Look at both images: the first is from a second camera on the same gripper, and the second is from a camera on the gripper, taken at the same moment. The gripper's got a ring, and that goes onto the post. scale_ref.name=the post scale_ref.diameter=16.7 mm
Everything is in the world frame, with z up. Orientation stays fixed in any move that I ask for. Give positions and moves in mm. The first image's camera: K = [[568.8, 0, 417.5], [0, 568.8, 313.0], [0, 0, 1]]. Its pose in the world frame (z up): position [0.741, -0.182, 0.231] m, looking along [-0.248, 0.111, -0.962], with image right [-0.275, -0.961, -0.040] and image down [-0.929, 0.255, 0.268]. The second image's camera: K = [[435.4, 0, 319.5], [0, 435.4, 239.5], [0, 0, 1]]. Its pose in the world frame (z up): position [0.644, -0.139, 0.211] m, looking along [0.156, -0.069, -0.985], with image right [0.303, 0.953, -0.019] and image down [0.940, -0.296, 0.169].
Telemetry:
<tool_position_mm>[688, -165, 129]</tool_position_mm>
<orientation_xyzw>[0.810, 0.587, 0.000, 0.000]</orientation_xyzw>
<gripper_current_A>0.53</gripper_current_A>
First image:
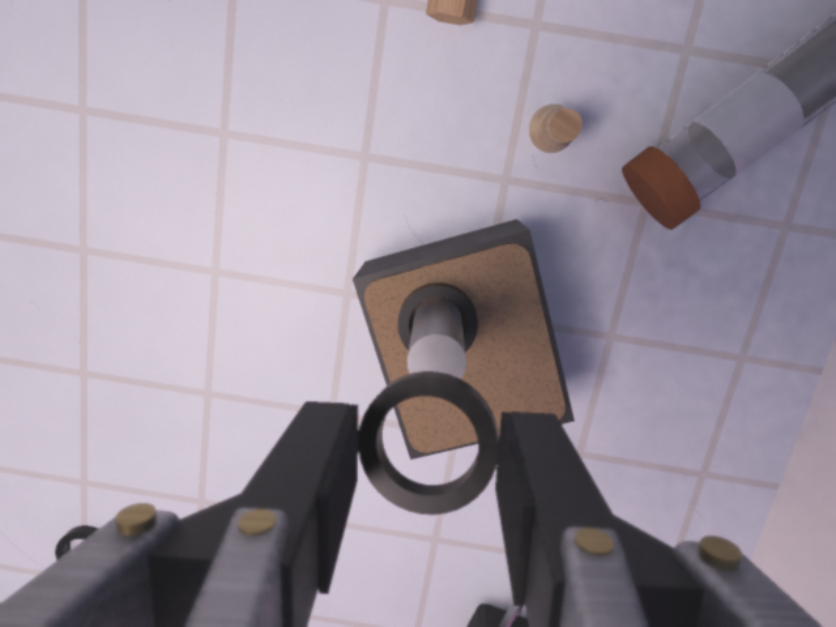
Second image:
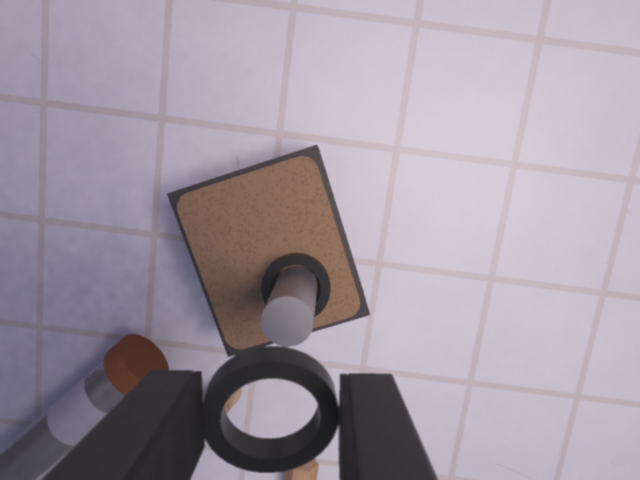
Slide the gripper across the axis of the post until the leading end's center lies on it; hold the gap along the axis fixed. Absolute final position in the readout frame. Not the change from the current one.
[687, -166, 129]

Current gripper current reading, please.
0.53 A
